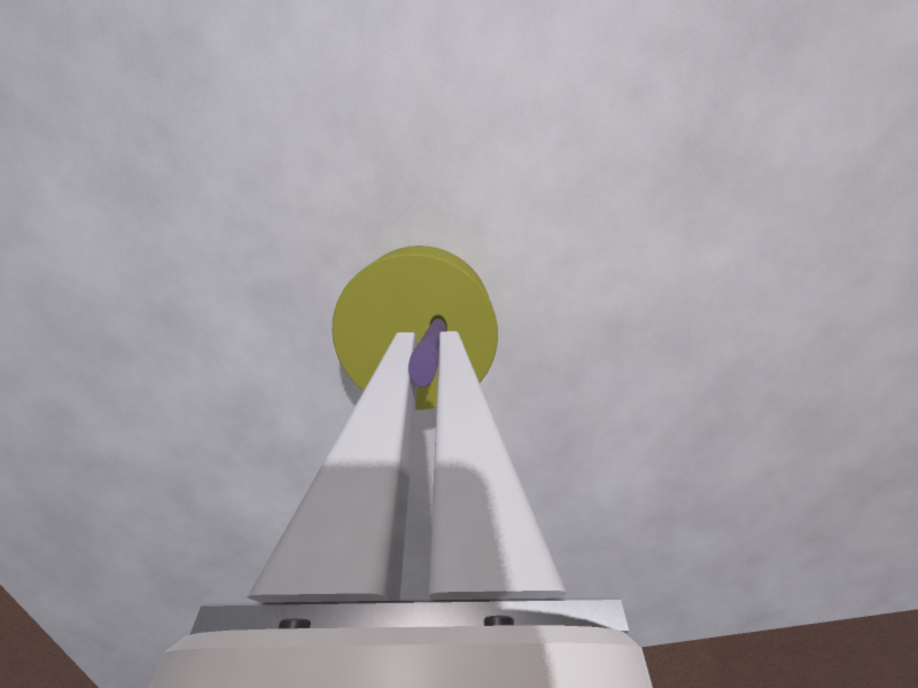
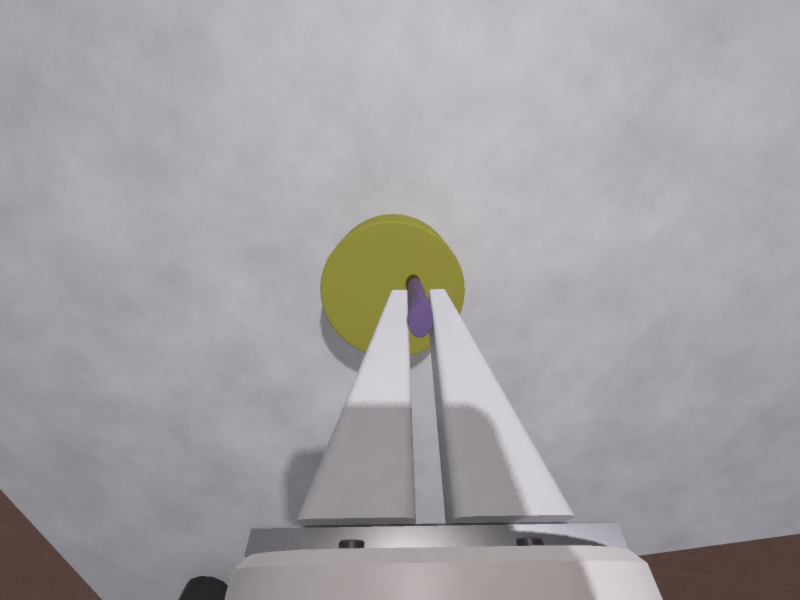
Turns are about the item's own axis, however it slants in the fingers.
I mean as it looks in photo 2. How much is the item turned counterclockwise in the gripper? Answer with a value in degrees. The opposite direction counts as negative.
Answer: -5.8
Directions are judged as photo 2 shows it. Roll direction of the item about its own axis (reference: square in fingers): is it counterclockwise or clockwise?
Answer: clockwise
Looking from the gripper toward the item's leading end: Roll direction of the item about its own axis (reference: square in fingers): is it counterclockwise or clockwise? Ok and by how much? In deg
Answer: 5.8 degrees clockwise
